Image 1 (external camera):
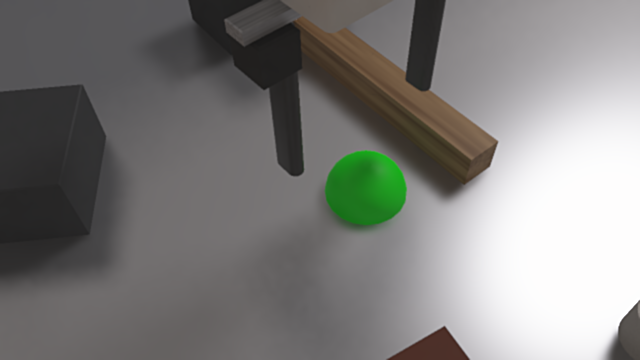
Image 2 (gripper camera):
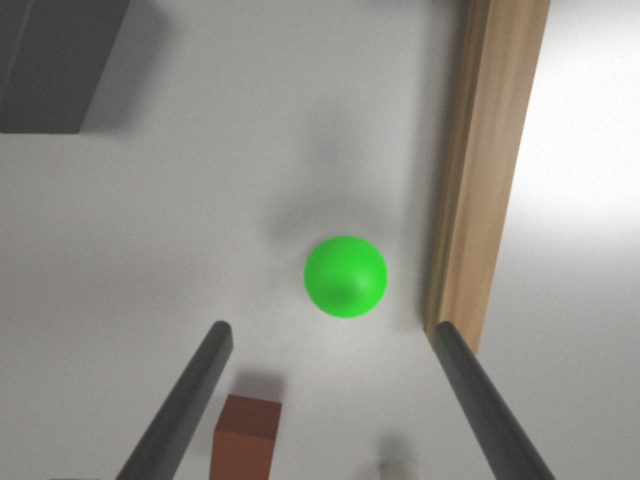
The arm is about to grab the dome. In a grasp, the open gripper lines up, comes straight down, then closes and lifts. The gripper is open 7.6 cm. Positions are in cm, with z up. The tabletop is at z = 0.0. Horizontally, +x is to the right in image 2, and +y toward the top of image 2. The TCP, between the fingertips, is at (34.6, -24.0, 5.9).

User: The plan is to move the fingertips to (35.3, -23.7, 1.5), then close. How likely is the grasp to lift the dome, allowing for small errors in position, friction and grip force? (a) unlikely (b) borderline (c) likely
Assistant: b
